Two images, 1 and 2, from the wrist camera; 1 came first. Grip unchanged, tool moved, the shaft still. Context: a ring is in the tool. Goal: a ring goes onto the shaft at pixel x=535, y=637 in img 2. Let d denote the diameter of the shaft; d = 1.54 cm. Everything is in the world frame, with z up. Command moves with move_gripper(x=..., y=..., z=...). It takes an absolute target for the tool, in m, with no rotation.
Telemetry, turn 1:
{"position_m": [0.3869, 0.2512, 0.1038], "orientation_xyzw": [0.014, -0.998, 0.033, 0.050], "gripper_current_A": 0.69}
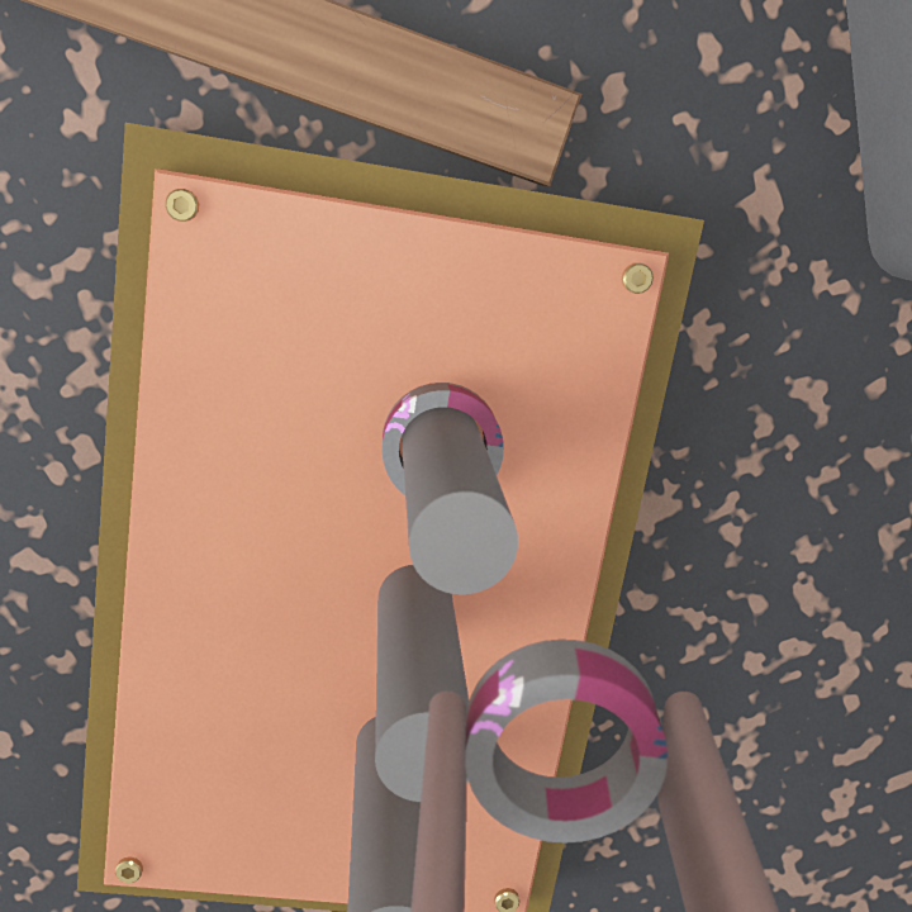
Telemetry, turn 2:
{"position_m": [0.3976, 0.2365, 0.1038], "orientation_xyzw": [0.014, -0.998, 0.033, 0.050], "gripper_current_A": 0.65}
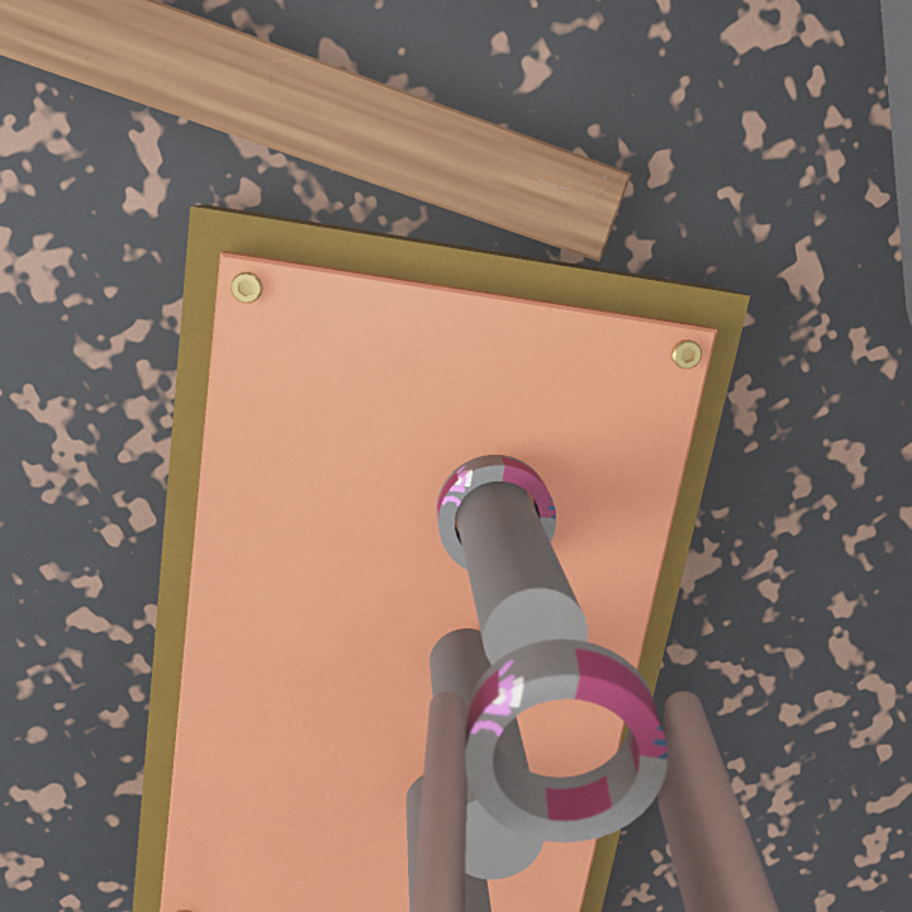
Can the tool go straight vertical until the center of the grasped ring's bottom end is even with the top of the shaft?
move_gripper(x=0.3976, y=0.2365, z=0.0817)
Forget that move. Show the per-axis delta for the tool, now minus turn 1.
[0.0107, -0.0147, 0.0000]
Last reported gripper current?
0.65 A
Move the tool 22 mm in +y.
move_gripper(x=0.3976, y=0.2585, z=0.1038)
